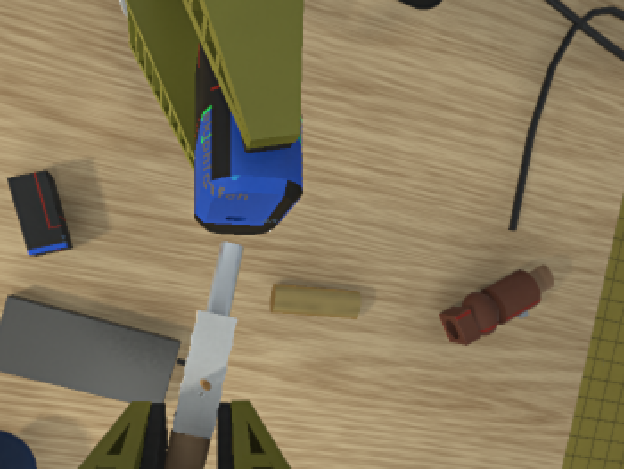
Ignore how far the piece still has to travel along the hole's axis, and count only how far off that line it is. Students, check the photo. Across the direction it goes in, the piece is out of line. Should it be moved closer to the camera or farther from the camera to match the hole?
Farther
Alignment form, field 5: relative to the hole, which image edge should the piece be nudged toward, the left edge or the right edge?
Right edge
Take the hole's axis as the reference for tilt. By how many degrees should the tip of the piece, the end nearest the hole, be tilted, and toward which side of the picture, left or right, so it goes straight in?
12° to the left
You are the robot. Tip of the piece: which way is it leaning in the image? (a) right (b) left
a
